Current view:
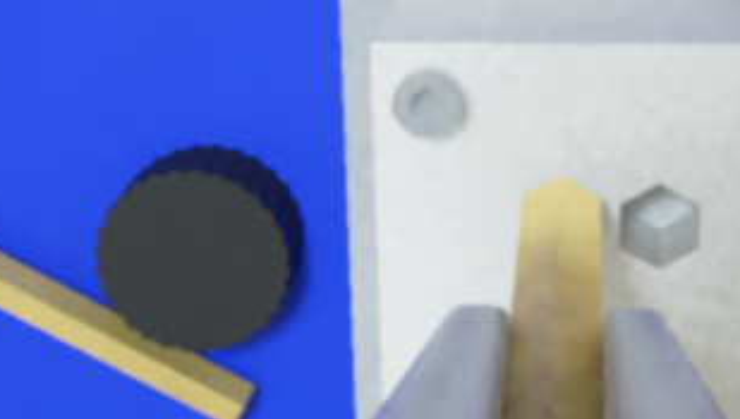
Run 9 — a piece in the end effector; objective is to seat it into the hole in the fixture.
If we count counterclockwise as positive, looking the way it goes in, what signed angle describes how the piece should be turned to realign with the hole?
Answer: 2.6°

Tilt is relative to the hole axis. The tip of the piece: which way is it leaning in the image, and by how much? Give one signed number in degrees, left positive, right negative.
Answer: 2.9°

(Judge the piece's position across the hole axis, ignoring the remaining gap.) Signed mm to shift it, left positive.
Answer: -9.4 mm

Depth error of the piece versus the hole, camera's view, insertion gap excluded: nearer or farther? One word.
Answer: nearer
